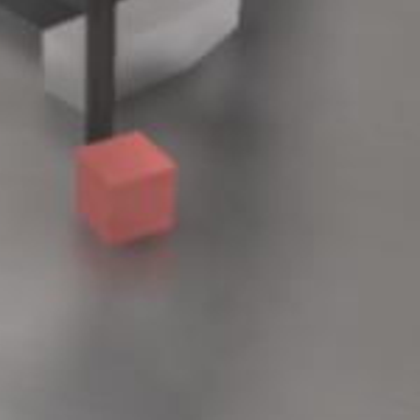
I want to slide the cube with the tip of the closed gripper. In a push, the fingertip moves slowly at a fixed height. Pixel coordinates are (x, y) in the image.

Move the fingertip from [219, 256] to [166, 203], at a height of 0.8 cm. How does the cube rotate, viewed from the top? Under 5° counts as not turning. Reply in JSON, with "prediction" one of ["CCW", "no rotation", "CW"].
{"prediction": "CCW"}
